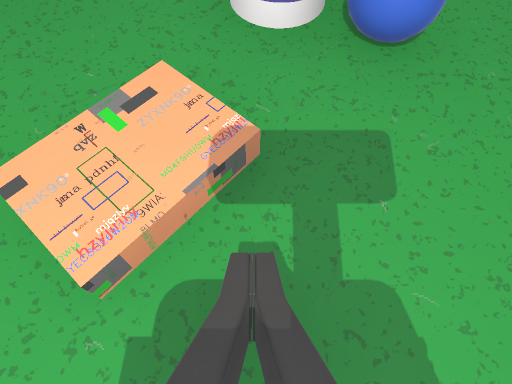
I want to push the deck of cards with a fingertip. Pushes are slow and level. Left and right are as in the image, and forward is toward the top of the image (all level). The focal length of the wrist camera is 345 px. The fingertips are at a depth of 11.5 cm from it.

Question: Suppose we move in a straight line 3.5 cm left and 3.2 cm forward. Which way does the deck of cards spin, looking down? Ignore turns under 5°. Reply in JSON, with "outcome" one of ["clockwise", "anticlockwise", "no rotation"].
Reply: {"outcome": "no rotation"}

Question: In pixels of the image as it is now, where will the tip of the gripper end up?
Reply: (161, 190)
